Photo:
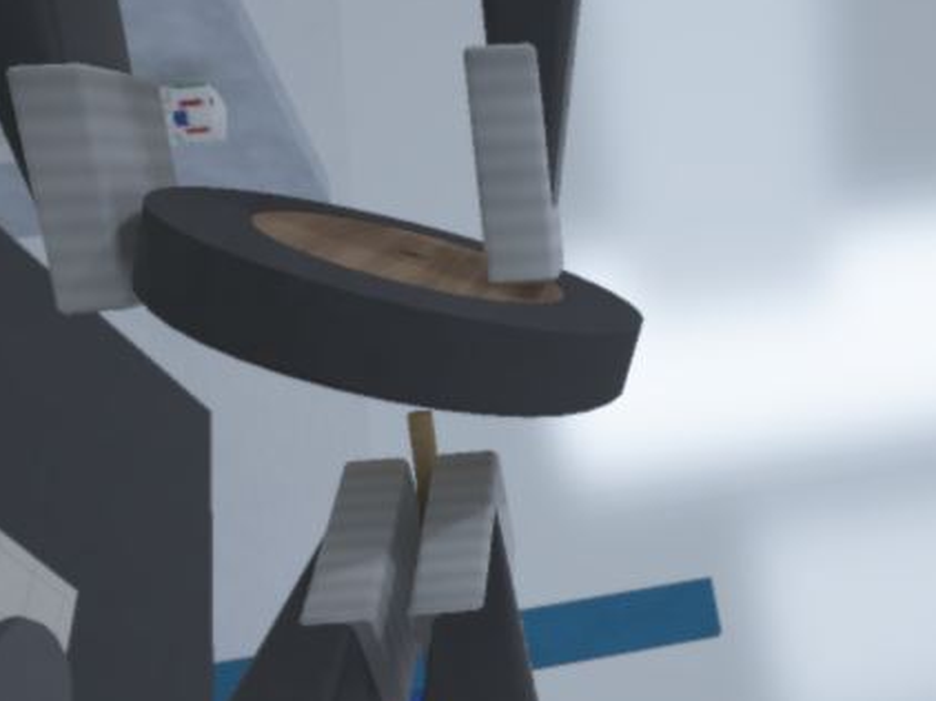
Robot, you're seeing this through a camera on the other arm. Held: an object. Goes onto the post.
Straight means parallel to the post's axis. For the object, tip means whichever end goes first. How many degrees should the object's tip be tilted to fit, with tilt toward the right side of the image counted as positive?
19°
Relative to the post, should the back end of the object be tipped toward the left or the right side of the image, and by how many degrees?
Toward the left side, 19 degrees
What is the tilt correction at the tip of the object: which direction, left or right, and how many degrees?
Right, 19°
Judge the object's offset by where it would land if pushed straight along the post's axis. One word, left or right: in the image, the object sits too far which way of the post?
left
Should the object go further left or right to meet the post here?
right
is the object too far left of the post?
yes
